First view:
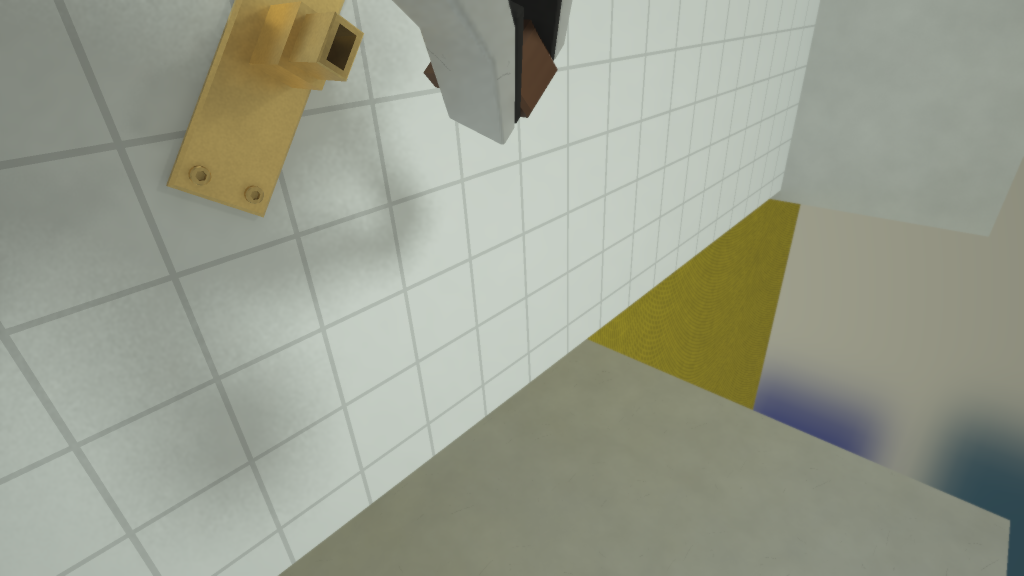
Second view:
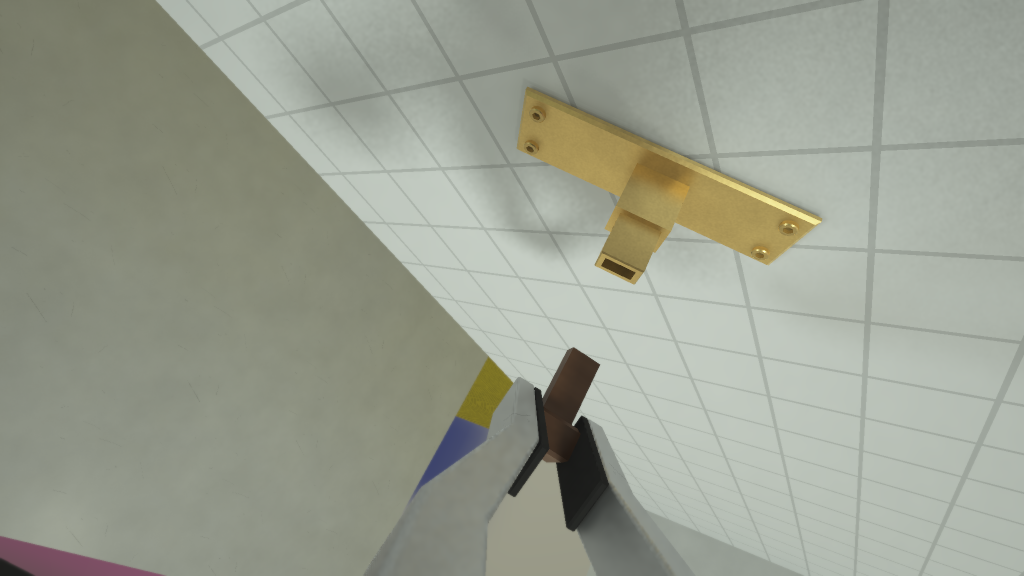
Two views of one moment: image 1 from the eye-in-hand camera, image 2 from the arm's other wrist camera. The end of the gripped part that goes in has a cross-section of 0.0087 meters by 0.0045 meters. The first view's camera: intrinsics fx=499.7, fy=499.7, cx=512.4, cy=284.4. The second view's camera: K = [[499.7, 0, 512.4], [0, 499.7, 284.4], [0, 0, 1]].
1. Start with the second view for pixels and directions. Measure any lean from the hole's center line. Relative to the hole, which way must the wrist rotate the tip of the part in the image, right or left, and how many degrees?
Left, 2 degrees
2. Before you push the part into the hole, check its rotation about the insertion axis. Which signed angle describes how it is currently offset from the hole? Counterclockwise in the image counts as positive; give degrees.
-13°
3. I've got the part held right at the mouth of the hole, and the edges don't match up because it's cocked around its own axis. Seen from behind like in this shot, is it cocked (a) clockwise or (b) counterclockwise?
a
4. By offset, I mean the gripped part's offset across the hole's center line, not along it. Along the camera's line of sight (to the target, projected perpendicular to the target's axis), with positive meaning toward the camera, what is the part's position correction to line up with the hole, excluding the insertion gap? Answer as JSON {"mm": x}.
{"mm": 11}
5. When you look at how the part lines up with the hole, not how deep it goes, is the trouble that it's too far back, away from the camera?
Yes
